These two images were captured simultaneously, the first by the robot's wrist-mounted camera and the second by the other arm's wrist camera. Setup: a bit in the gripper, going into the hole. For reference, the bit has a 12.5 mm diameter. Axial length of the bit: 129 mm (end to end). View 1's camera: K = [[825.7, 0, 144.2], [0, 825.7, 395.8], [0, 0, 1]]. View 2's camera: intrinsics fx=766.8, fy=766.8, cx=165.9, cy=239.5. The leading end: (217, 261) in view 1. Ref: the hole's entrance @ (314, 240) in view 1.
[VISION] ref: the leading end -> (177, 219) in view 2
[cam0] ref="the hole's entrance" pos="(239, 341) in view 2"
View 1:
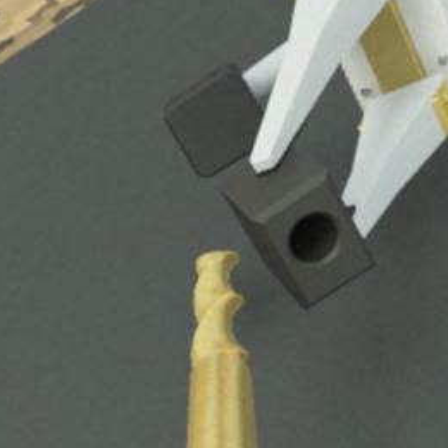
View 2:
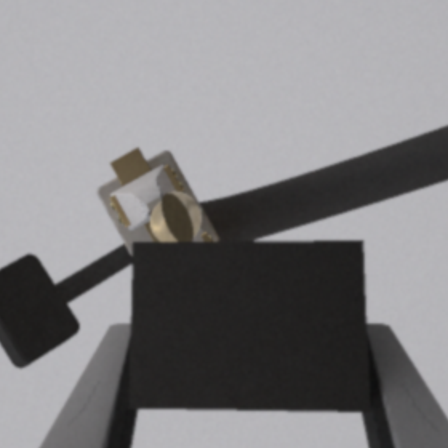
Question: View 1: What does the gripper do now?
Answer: Swing the bit's back end 13° right, pivoting on its leading end. Shift the bit 30 mm right and 3 mm up in the image. Then guide it straight in.
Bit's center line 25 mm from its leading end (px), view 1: (218, 294)
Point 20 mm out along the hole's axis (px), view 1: (340, 262)
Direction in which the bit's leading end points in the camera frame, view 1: [0.07, -0.48, 0.87]
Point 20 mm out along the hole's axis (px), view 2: (241, 347)
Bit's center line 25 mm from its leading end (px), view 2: (175, 221)
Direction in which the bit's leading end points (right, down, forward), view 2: [0.01, 0.01, -1.00]
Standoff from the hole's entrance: 4 mm
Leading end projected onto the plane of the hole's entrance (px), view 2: (175, 215)
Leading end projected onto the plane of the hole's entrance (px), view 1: (214, 256)
